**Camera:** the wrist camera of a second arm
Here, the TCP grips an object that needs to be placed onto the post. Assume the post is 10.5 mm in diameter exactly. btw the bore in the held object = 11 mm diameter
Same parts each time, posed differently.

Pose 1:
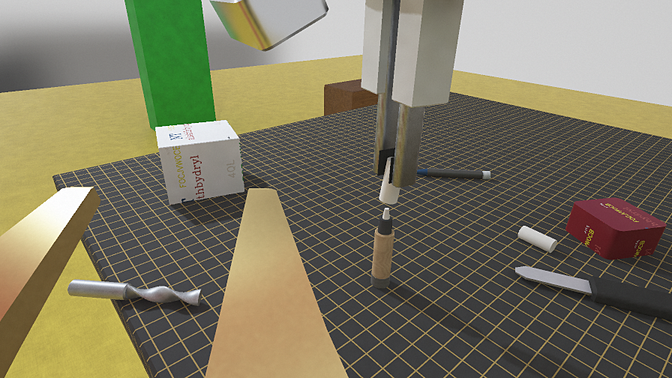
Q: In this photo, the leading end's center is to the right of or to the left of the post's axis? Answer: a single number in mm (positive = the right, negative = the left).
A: 0
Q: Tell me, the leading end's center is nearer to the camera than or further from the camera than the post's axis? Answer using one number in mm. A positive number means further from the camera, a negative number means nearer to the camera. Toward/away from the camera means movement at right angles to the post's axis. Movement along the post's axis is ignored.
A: -2
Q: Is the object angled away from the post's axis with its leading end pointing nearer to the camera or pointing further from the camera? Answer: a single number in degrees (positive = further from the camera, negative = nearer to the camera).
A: -2
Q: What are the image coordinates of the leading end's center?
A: (387, 200)
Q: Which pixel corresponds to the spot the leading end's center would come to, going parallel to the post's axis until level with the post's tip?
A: (387, 210)

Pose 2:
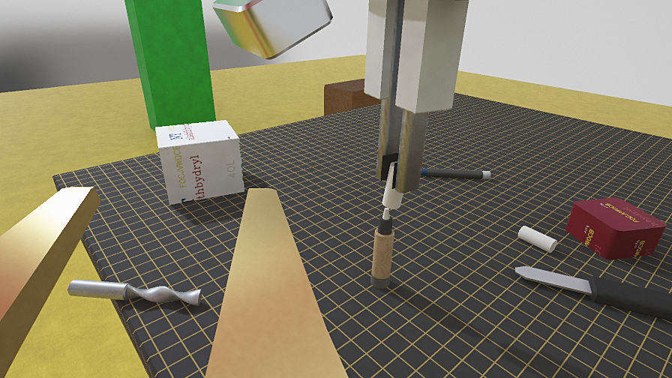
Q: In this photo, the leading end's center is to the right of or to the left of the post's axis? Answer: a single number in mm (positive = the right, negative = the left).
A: 3
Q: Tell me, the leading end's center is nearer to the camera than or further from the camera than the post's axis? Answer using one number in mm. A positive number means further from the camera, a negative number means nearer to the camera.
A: -3
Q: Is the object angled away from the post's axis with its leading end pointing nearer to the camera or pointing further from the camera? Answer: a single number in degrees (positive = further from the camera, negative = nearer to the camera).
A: 0
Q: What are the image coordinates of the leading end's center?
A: (391, 204)
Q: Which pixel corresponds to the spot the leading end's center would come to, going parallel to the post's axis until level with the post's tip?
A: (390, 211)

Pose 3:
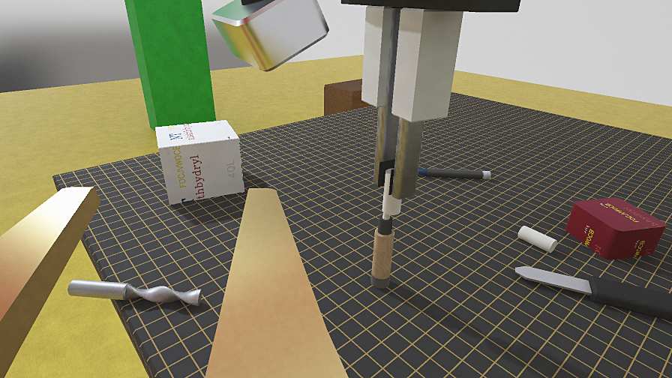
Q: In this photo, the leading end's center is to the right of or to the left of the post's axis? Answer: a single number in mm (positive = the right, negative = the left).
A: 3
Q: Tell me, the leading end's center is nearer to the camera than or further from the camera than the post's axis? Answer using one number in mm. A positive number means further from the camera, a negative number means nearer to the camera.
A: -3
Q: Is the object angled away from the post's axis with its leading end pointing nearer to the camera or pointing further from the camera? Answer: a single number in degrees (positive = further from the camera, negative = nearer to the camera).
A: 0
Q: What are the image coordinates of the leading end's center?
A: (391, 210)
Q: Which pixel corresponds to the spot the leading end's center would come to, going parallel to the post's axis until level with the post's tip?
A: (391, 211)

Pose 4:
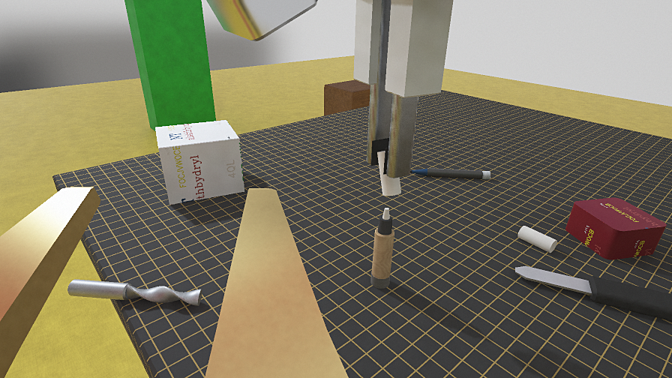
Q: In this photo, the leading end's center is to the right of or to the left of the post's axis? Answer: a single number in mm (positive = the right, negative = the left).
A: 3
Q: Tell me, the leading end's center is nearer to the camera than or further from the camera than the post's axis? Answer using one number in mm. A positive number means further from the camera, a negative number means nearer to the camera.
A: -3
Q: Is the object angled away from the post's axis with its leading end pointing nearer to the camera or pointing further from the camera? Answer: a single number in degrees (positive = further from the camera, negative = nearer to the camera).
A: -17
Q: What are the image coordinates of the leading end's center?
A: (392, 194)
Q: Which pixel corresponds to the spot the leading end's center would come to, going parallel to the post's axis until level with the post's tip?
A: (390, 211)

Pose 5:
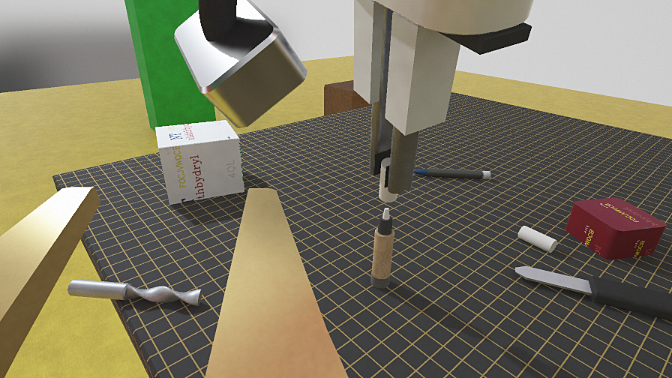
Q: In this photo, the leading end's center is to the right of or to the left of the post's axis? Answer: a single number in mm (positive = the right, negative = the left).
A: 0
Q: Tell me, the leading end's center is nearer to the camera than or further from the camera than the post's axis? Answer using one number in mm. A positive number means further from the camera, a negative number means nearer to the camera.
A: 0
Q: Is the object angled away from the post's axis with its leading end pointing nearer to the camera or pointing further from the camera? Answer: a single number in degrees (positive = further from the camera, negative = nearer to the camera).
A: 17
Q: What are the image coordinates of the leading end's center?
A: (387, 196)
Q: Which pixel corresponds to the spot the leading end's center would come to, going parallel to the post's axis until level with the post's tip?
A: (386, 208)

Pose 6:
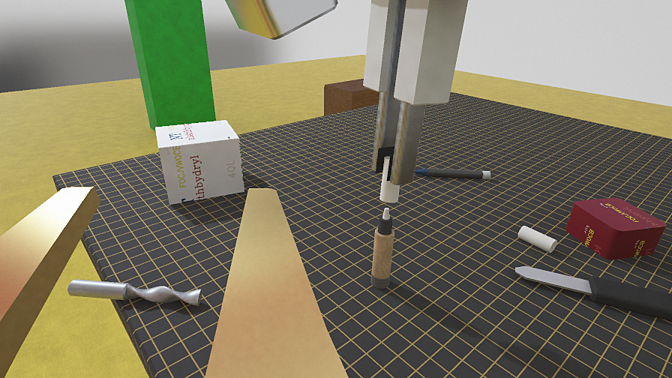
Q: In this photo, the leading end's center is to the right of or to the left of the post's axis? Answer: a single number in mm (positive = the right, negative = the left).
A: 1
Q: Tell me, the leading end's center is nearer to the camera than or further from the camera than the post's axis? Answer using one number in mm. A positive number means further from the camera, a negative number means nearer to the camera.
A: -1
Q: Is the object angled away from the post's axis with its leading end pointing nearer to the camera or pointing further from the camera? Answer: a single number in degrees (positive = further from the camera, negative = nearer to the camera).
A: -10
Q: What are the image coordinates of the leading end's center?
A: (388, 199)
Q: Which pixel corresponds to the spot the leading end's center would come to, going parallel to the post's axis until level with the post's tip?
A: (387, 209)

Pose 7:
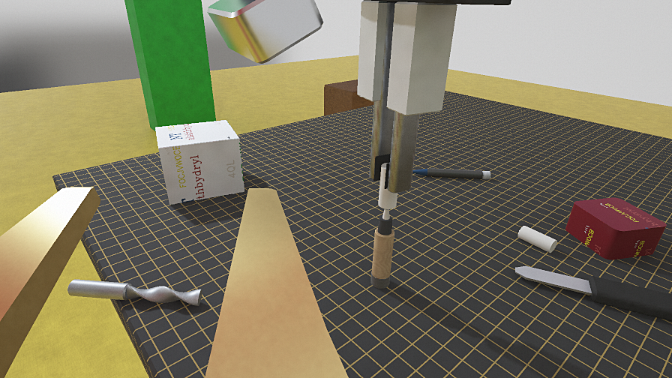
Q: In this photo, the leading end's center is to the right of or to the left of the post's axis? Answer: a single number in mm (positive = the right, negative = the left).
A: 0
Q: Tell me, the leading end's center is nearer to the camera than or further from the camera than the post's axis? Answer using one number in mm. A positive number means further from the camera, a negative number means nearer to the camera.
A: 0
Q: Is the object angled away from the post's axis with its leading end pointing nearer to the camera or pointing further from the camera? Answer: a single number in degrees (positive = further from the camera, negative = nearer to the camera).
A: 0
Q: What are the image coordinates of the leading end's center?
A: (387, 205)
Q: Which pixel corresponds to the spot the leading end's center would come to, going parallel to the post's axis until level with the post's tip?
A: (386, 208)

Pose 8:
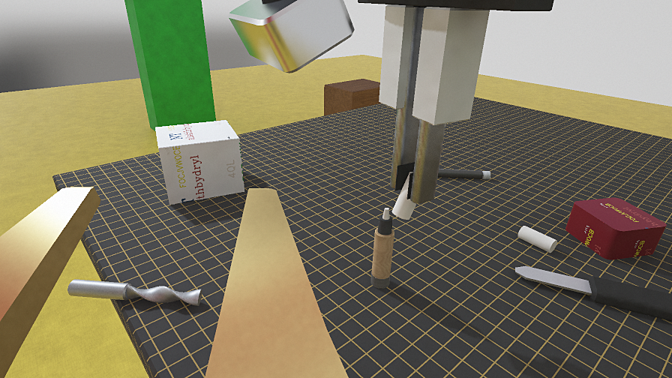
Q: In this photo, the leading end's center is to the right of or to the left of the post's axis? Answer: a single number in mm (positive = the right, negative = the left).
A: 10
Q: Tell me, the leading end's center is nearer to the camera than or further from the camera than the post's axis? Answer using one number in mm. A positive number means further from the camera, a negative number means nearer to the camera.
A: -12
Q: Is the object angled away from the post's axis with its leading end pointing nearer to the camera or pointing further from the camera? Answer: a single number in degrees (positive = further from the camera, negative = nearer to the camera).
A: -13
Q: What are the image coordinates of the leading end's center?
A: (400, 215)
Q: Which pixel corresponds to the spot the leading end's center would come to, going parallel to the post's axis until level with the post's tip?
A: (400, 218)
